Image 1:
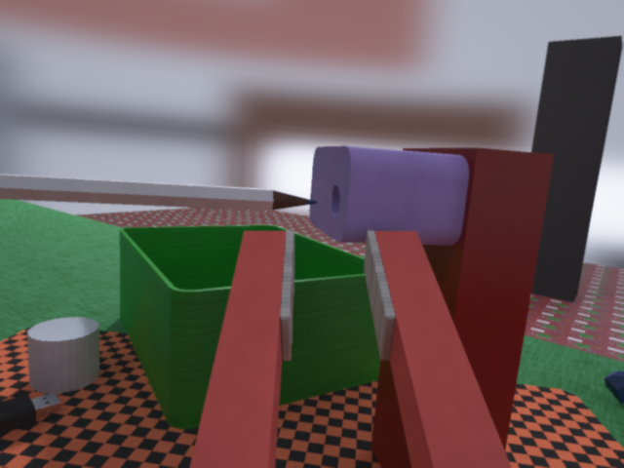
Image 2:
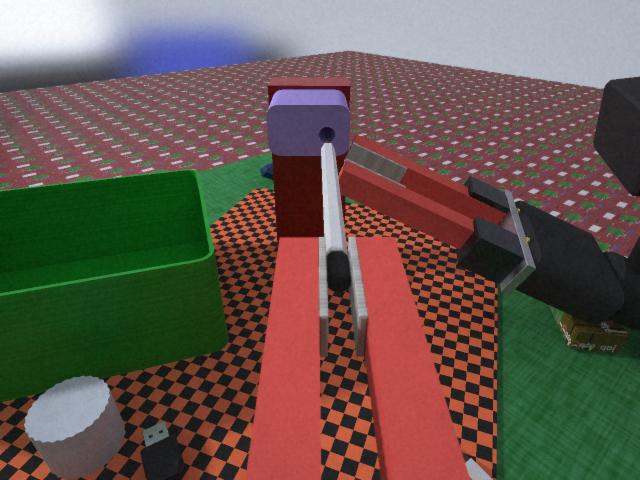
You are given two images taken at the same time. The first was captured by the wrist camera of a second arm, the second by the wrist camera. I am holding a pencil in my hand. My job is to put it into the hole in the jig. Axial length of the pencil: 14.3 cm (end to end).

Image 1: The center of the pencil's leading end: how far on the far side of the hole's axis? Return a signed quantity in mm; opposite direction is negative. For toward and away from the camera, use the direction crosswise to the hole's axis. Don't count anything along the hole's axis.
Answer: 0.1
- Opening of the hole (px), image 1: (335,200)
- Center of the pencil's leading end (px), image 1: (317,202)
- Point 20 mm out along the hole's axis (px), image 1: (278,197)
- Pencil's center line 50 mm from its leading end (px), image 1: (165,194)
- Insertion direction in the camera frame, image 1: [0.97, 0.03, 0.24]
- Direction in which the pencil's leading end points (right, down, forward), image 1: [0.97, 0.03, 0.24]
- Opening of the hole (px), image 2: (326,135)
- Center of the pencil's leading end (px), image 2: (327,140)
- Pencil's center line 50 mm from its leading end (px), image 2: (329,171)
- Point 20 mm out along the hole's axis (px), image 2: (327,146)
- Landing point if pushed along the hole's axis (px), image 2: (326,136)
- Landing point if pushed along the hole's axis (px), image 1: (334,203)
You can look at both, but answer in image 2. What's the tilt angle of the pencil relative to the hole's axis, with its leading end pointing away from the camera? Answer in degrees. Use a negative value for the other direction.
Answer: 0
